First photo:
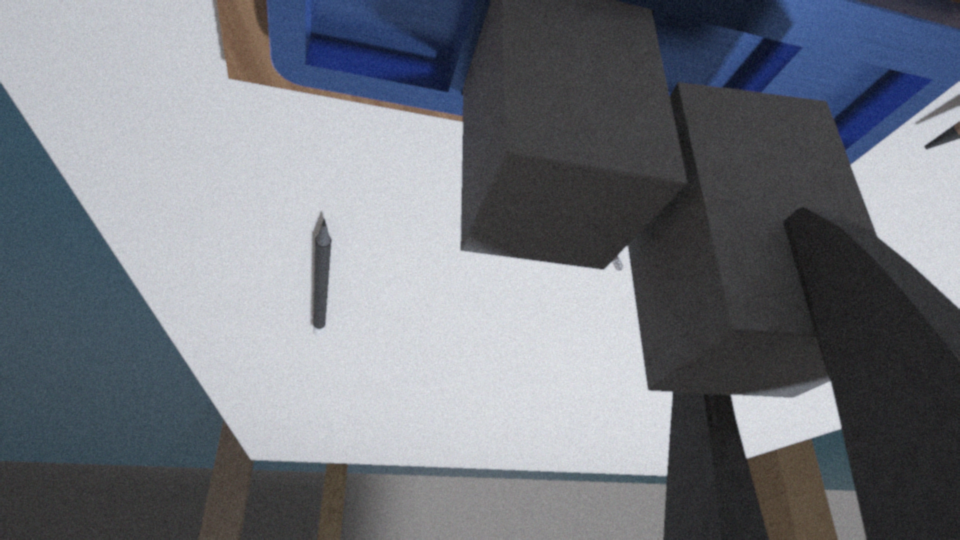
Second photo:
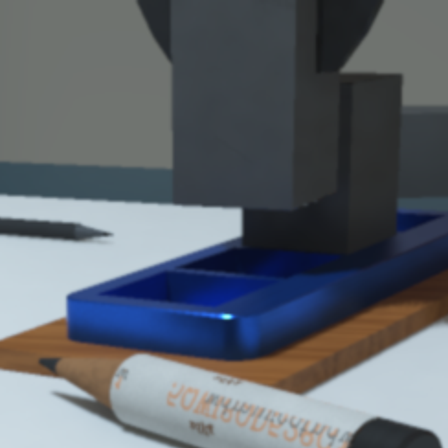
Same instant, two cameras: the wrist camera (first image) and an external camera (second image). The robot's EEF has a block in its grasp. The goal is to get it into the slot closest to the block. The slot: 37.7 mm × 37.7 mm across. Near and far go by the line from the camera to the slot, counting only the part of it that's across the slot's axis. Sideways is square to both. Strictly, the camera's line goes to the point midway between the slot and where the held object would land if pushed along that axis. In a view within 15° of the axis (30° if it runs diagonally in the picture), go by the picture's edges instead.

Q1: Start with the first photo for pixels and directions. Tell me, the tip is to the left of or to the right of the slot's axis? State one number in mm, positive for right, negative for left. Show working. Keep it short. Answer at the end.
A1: Tip at (712, 143), slot at (693, 87)
Gap along the axis ≈ 18.8 mm
Pushed straight in, it lands at (699, 89)
Its miss has a component of 5.7 px right
Scale that way ≈ 4.05 px/mm
Offset = 5.7 / 4.05 = 1.4 mm
Answer: 1.4

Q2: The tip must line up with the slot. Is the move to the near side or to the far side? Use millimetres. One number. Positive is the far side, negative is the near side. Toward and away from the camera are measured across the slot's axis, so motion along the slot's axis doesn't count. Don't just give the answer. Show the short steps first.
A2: The first photo: tip at (712, 143), slot at (693, 87)
The second photo: tip at (256, 199), slot at (258, 262)
Let g be the gap along the axis, d the offset away from the first photo's camera, and s the offset to the right in the first photo
s ≈ 1.4 mm
In the first photo it looks 14.8 mm out along the axis: 0.74 g + 0.68 d = 14.8
In the second photo it looks -1.0 mm across the axis (right is positive): -0.97 d + 0.24 s = -1.0
Solving: g = 18.7 mm, d = 1.4 mm
Answer: -1.4

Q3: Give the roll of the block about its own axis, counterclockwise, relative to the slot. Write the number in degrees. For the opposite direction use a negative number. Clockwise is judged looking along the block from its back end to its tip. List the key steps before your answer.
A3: Across its tip, its midline runs from (644, 135) to (778, 150)
Matched to the slot, that would run from (648, 130) to (774, 155)
So it's rolled about 6° counterclockwise
Answer: 6
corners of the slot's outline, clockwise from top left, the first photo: (668, 13), (803, 47), (713, 144), (598, 122)
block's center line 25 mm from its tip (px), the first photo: (732, 226)
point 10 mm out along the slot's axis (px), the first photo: (700, 115)
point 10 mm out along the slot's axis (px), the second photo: (259, 228)
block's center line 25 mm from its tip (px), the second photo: (256, 110)
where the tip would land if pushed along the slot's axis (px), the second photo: (255, 263)
